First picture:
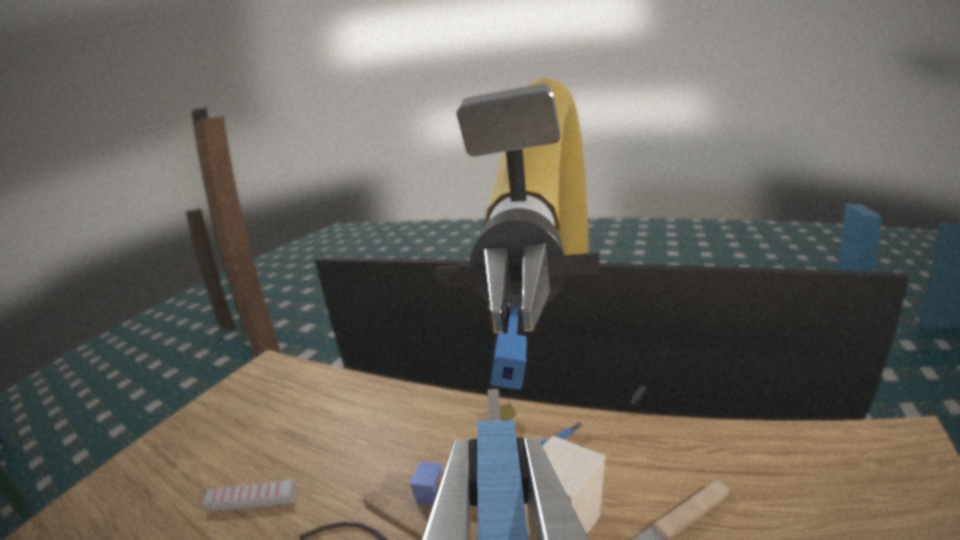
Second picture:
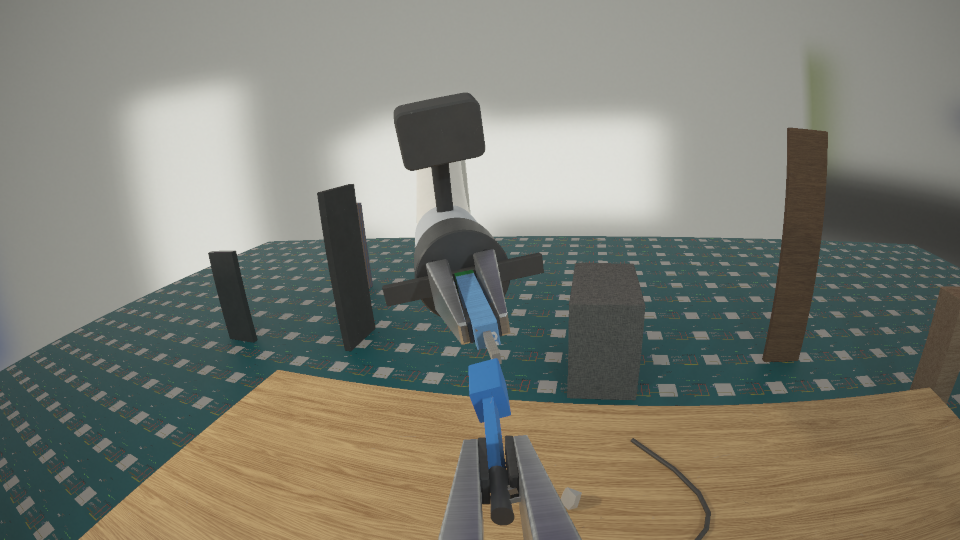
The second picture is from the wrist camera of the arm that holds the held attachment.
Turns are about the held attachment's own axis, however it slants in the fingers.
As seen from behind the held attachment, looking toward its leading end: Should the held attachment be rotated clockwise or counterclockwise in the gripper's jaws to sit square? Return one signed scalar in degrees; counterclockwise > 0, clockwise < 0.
-13
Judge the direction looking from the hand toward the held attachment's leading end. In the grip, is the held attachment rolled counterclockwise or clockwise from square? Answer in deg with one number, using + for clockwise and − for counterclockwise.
-13
